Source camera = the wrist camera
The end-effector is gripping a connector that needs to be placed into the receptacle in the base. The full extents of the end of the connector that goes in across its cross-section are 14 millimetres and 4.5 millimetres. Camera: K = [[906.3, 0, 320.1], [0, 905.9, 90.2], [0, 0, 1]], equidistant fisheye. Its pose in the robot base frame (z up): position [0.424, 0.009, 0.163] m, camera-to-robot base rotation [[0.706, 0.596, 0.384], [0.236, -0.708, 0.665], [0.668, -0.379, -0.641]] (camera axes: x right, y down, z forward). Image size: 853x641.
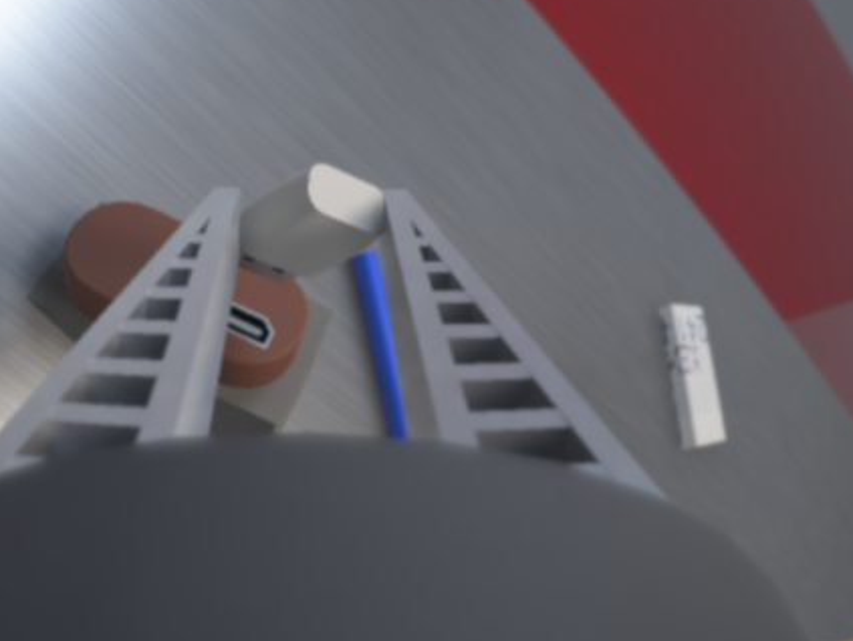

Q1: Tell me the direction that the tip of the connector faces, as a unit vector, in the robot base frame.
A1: [0.12, -0.03, -0.99]
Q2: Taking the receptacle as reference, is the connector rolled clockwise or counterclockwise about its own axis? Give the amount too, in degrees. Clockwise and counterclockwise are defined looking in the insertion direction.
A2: counterclockwise, 22°
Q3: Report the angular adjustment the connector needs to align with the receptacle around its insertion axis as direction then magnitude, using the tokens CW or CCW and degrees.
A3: CW 22
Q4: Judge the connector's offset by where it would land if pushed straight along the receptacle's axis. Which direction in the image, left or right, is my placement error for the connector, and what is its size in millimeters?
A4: Right, 0.8 mm
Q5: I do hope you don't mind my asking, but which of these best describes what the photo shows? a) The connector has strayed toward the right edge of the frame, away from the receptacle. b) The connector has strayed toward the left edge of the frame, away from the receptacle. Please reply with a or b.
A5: a
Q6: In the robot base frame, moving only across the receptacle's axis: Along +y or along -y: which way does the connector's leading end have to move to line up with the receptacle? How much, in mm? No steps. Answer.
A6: -y, 3.9 mm
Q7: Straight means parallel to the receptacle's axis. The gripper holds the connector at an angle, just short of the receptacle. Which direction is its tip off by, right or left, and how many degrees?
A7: Left, 26 degrees
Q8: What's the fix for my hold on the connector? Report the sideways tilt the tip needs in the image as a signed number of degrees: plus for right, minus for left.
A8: 26°
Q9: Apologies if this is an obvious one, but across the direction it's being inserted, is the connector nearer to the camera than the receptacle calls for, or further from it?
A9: further
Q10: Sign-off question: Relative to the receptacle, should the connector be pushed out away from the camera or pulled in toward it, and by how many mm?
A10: In toward the camera, 3.8 mm
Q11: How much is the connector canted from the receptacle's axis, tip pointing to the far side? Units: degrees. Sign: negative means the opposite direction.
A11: 7
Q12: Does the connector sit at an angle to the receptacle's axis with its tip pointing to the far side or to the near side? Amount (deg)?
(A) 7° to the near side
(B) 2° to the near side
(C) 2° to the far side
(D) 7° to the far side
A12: D
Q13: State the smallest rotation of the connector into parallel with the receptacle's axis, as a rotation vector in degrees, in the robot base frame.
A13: [-5, -26, 0]
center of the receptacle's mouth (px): [234, 318]
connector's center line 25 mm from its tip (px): [336, 208]
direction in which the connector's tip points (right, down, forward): [-0.59, 0.47, 0.66]
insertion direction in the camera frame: [-0.19, 0.72, 0.67]
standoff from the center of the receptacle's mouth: 13.7 mm
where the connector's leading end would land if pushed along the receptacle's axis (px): [242, 303]
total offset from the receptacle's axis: 3.9 mm
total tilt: 27°
